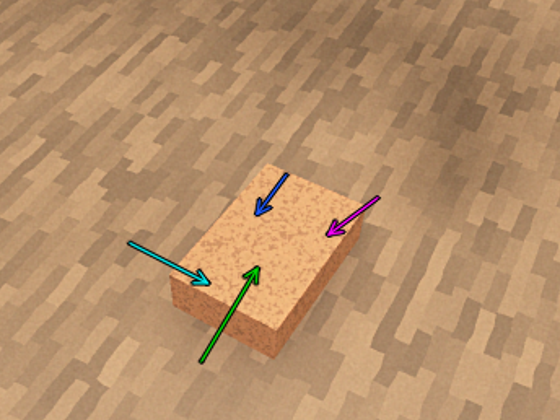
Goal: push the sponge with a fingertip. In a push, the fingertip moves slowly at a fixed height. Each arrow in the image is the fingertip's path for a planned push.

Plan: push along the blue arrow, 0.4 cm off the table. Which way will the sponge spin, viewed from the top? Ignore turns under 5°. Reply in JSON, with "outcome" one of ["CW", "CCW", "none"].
{"outcome": "CCW"}
